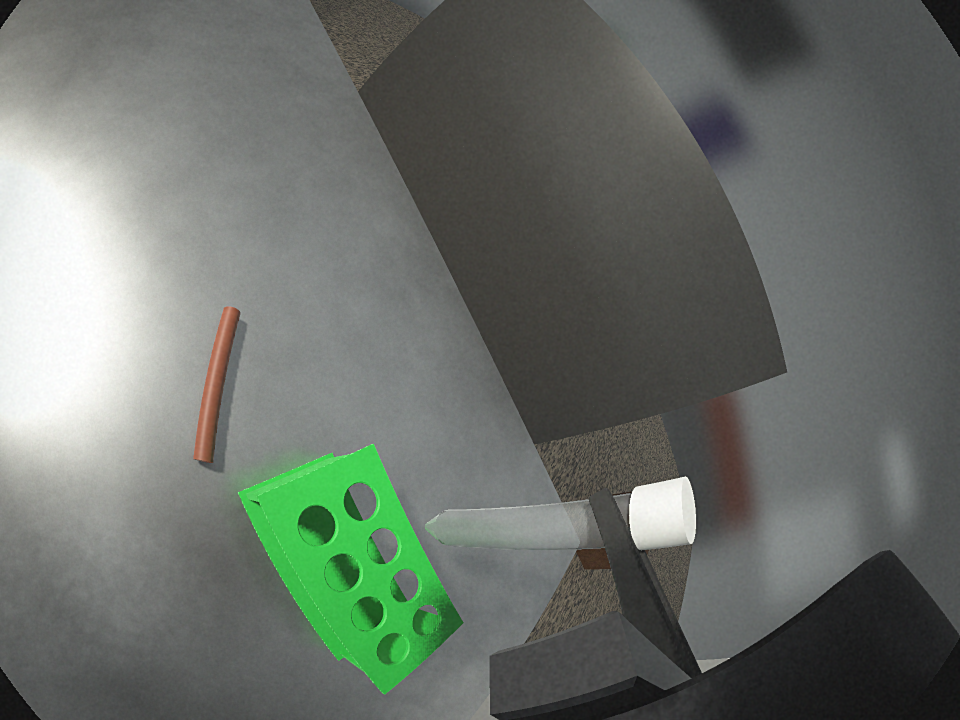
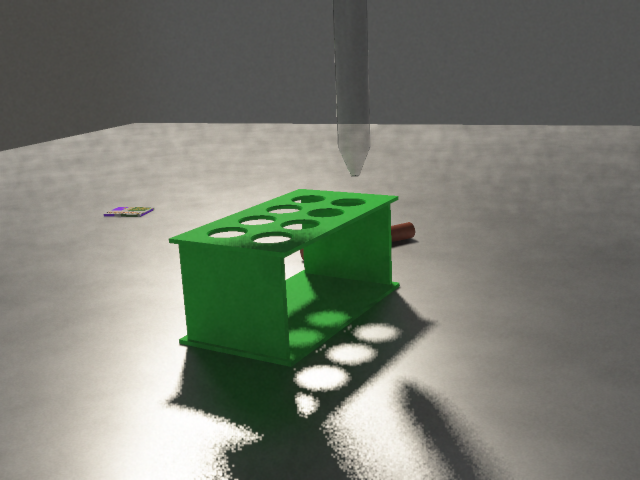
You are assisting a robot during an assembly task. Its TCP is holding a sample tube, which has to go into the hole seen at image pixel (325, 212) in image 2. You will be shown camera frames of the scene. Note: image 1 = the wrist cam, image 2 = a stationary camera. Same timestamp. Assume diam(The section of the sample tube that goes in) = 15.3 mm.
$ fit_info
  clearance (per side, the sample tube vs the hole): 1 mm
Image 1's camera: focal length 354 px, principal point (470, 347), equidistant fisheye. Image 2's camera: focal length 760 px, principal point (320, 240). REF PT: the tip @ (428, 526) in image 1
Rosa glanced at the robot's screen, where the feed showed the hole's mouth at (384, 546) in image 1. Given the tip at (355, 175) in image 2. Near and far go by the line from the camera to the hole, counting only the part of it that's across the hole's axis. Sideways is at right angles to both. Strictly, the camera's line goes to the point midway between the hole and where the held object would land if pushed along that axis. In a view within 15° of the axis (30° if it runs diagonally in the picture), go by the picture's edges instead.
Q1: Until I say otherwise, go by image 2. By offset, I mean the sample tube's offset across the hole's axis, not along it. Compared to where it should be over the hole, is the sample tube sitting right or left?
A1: right
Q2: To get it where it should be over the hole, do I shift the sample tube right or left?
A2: left
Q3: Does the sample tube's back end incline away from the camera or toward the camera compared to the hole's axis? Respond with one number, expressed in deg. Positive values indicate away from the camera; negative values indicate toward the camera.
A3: 0.9
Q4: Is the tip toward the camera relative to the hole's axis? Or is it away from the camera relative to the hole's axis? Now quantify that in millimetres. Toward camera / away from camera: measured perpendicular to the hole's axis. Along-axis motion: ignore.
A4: 4 mm toward
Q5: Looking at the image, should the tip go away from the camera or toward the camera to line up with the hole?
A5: away
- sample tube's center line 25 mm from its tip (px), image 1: (468, 528)
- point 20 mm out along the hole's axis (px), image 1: (410, 551)
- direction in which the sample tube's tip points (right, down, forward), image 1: [-0.70, 0.33, 0.63]
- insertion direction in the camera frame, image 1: [-0.71, 0.32, 0.62]
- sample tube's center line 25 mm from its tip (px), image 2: (353, 122)
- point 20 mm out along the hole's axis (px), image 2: (323, 171)
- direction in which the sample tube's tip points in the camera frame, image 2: [0.04, 0.97, 0.25]
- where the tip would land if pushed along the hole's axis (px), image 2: (356, 213)
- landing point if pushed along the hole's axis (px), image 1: (404, 524)
